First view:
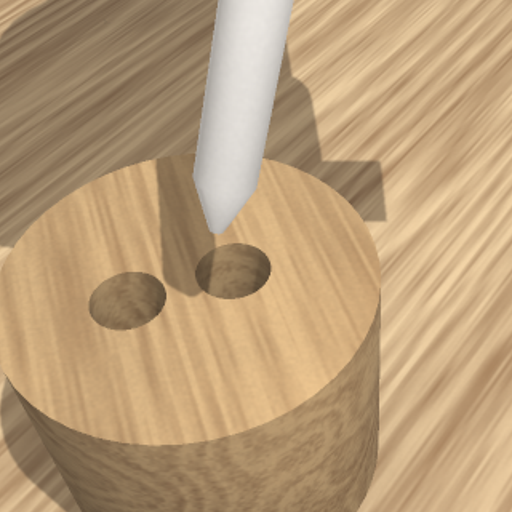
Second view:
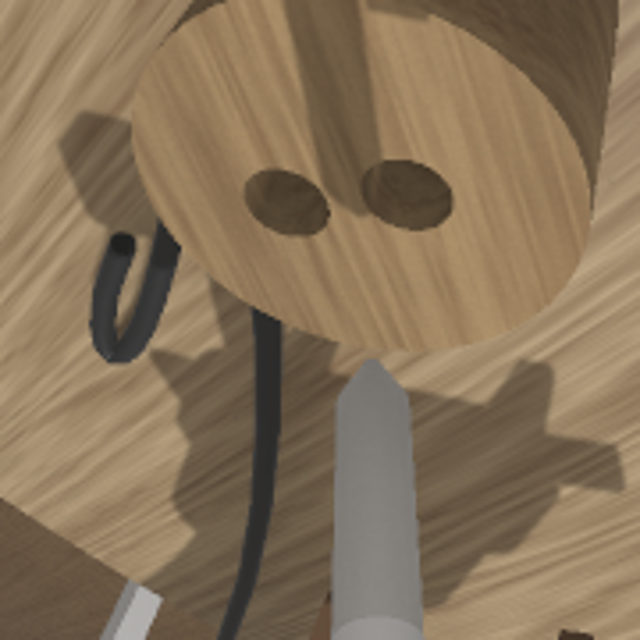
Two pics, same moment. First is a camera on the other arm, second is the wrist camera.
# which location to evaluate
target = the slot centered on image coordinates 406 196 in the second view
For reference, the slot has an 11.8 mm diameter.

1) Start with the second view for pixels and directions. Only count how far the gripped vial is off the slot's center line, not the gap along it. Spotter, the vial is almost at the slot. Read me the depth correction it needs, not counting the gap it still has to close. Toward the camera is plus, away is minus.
+10.0 mm
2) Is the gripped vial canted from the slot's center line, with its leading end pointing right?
No
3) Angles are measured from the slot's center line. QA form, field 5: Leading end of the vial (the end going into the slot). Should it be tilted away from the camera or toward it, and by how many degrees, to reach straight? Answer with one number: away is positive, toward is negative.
-16°
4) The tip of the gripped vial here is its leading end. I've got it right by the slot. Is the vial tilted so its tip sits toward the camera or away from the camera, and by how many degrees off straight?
Tip away from the camera, 16°
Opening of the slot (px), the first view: (233, 270)
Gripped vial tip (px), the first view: (216, 229)
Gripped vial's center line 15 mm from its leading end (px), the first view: (234, 124)
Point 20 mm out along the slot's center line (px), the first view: (215, 170)
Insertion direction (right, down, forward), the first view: [0.04, 0.62, 0.78]
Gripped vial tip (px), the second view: (372, 365)
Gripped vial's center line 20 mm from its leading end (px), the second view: (374, 483)
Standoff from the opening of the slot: 18.9 mm
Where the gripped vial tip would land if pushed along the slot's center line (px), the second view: (410, 255)
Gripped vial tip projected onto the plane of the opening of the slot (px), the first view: (234, 322)
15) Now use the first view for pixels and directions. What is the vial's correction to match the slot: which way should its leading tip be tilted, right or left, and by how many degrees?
Right, 17 degrees
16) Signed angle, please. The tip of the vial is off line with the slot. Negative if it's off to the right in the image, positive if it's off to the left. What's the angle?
17°
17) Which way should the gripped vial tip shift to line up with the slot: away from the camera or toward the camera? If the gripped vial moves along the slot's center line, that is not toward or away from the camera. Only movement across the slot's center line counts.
Away
